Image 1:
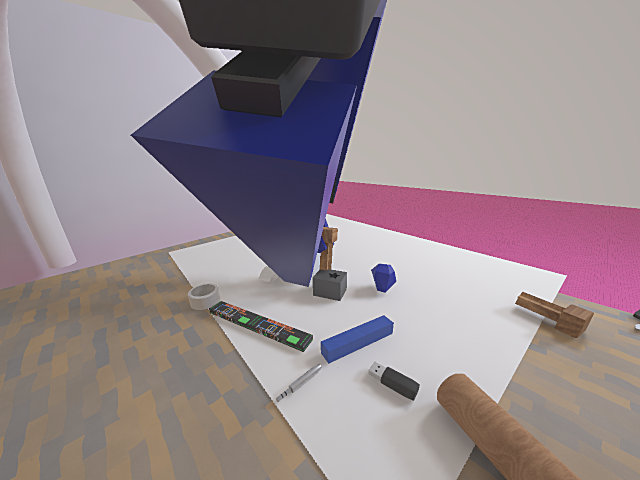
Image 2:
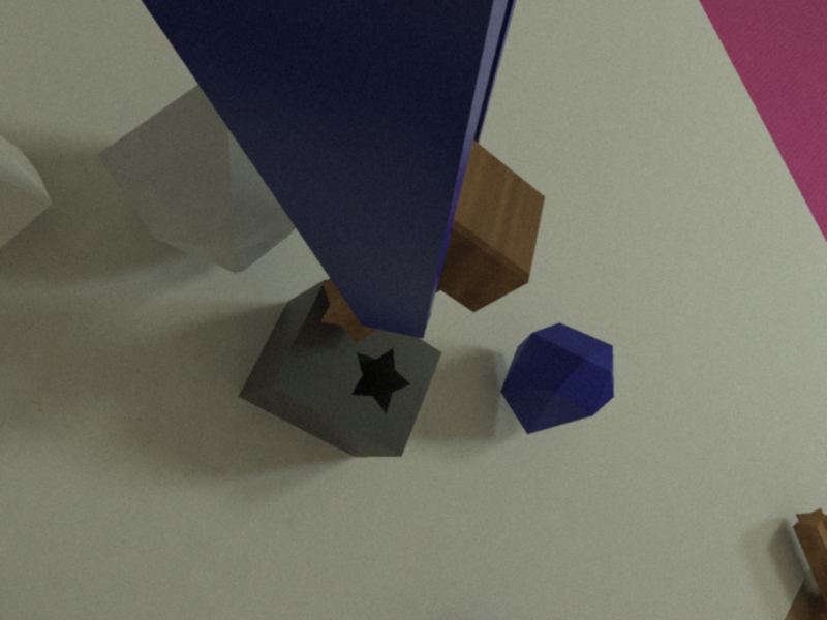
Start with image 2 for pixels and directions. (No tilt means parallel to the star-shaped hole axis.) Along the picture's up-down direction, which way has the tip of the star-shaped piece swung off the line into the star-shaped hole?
Downward
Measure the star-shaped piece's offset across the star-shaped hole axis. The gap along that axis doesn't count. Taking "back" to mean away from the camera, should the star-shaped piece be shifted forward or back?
back
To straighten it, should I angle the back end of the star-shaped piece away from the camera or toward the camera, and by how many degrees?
Toward the camera, 8.3 degrees
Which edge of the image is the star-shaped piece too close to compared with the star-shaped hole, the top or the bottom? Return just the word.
top
